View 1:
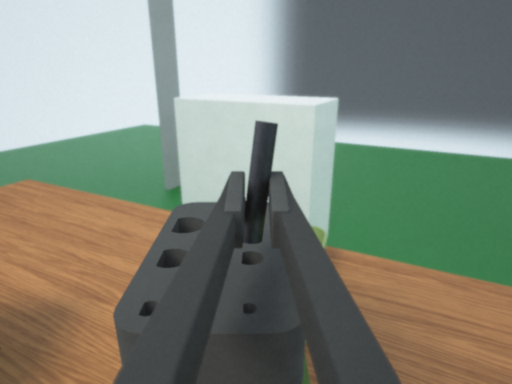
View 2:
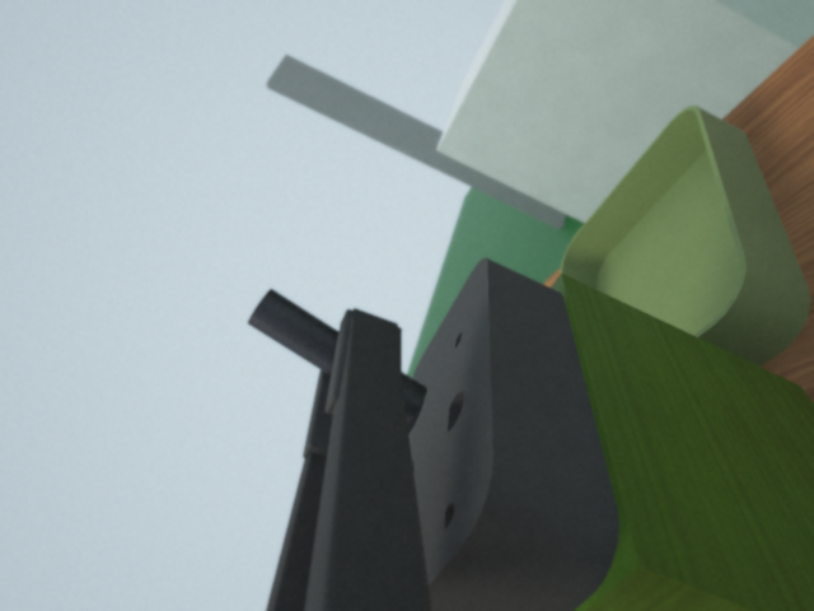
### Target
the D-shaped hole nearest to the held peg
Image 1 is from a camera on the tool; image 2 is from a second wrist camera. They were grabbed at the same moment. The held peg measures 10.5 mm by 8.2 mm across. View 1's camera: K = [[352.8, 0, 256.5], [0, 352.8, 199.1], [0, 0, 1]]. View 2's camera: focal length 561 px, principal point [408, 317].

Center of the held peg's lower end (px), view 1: [248, 238]
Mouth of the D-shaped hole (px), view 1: [250, 257]
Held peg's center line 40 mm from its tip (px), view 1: [261, 135]
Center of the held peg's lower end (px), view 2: [415, 405]
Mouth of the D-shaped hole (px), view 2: [454, 411]
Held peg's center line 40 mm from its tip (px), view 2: [277, 317]
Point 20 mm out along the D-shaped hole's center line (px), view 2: [382, 381]
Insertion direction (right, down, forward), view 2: [0.91, 0.40, 0.14]
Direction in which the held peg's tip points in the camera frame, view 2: [0.83, 0.54, 0.11]
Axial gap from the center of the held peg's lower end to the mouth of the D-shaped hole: 10.3 mm
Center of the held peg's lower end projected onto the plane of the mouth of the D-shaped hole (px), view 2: [453, 420]
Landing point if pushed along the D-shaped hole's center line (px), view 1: [249, 262]
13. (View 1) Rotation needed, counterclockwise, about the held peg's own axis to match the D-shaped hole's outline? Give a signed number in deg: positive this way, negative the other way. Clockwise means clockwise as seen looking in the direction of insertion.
0
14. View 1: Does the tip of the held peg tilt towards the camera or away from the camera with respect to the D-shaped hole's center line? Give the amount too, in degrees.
Towards, 6°
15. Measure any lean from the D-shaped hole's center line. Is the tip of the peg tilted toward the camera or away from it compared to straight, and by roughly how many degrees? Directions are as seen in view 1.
Toward the camera, 6°
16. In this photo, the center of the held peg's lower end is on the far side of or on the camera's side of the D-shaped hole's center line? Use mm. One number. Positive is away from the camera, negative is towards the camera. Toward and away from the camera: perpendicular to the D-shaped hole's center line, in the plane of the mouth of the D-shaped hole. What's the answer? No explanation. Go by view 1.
-3.3
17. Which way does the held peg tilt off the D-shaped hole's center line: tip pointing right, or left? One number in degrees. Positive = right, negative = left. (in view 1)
-7
